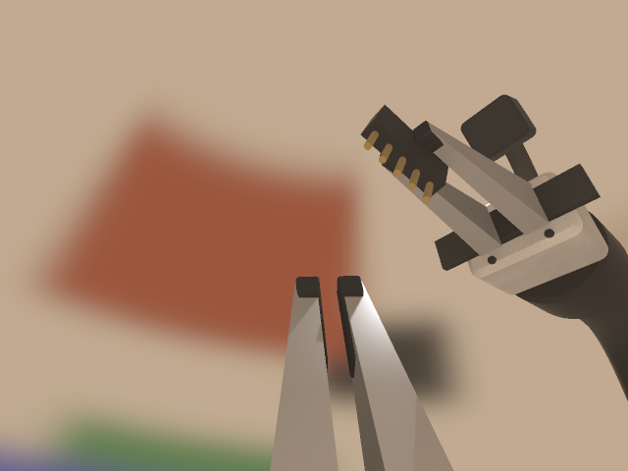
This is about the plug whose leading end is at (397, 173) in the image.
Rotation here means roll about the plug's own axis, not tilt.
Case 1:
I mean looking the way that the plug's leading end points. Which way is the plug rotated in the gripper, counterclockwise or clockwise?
Clockwise
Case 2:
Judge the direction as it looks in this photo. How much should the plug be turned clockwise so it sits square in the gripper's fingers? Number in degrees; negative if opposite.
8
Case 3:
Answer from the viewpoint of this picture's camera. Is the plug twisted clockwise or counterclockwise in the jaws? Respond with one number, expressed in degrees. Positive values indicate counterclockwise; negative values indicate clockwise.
8
